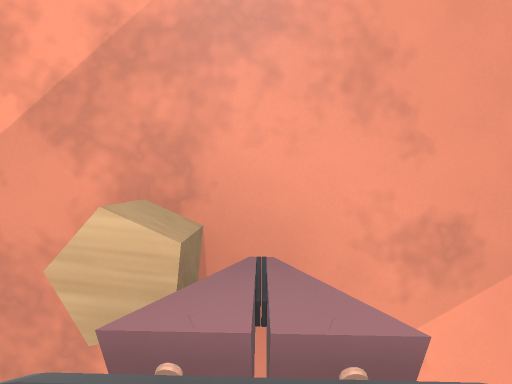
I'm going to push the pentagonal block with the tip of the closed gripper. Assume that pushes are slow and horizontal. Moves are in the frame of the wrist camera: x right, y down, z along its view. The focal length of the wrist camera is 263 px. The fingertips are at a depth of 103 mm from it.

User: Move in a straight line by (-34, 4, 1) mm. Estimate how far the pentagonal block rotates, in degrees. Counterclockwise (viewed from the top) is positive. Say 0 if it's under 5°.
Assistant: -28
